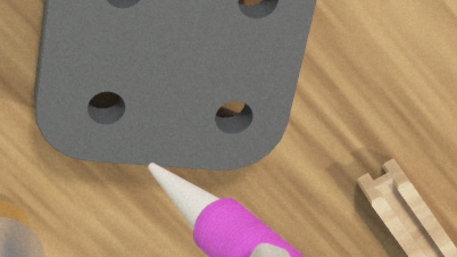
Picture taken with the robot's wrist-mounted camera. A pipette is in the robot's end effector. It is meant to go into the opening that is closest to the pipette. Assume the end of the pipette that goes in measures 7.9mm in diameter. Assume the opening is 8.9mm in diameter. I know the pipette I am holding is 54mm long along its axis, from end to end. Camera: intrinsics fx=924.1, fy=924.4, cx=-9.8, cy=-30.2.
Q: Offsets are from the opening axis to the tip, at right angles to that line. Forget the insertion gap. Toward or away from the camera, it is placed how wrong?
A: Too much toward the camera

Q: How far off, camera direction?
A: 8.0 mm too close to the camera.

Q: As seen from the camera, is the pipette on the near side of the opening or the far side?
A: near

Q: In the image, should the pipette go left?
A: Yes

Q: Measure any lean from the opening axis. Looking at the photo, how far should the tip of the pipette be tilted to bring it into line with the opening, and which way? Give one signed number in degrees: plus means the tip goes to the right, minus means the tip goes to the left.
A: 25°

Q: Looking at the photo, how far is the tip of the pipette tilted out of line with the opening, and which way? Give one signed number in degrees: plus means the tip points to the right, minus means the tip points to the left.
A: -25°
